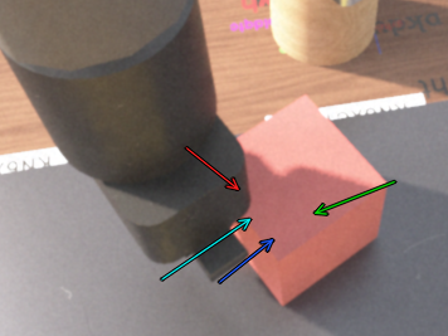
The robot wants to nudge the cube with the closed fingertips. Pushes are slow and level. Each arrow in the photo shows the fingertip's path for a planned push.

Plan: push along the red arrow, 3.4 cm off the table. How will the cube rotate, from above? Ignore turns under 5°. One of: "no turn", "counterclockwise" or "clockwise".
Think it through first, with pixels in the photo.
The push goes from (186, 148) to (237, 188).
In the photo, it goes mostly right.
The center of mass is at (294, 201). Projected to the push's height, it's at (293, 195).
The push's line passes below the center of mass.
Pushing right, below the center of mass, turns it counterclockwise.
Answer: counterclockwise
